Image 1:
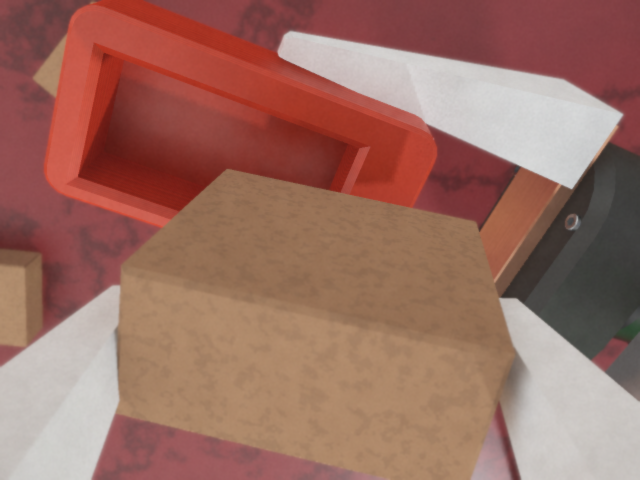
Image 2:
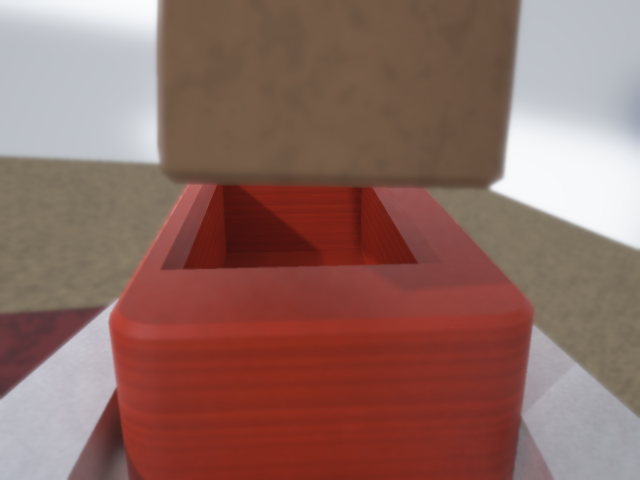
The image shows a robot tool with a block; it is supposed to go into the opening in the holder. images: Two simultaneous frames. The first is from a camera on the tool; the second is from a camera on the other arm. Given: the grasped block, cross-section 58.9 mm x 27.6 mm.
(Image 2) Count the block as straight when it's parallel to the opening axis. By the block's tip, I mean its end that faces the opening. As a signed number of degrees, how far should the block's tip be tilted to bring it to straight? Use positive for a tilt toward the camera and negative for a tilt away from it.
-8.9°

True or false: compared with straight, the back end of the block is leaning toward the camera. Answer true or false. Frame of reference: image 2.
false

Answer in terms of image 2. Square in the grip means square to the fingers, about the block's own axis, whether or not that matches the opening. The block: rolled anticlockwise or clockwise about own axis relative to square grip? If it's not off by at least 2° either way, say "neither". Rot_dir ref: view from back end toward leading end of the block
Clockwise

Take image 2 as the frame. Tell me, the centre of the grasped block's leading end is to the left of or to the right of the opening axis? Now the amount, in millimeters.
3 mm left

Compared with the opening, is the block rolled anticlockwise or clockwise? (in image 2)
Anticlockwise

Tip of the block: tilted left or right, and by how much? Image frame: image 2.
Left by 2.9°

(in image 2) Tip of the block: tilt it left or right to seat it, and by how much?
Right by 2.9°

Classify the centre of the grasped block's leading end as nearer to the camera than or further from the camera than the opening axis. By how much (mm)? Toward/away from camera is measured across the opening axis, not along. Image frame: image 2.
35 mm nearer

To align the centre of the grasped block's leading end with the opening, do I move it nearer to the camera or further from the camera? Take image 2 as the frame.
Further

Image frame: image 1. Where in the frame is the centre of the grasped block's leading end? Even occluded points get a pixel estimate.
x=339, y=247

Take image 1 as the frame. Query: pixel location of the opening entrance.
x=215, y=165

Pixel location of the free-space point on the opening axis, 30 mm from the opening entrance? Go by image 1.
x=190, y=216

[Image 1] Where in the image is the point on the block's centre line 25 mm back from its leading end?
x=325, y=293

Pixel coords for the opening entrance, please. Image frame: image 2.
x=296, y=198

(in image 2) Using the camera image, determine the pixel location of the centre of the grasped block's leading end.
x=274, y=165

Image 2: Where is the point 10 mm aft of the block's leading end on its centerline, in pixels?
x=276, y=81

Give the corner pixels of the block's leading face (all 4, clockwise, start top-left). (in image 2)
x=163, y=152, x=315, y=157, x=487, y=189, x=174, y=183

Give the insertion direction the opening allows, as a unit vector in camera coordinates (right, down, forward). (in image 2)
[0.00, 0.95, 0.33]

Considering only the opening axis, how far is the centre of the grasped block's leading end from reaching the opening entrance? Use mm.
14 mm

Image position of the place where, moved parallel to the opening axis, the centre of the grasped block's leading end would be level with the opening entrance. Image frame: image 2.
x=276, y=268

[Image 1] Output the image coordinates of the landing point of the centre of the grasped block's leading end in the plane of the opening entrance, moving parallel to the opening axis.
x=338, y=222

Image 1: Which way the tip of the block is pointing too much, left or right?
It points too much to the right.

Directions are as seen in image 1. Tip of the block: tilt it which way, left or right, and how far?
8.3° to the left
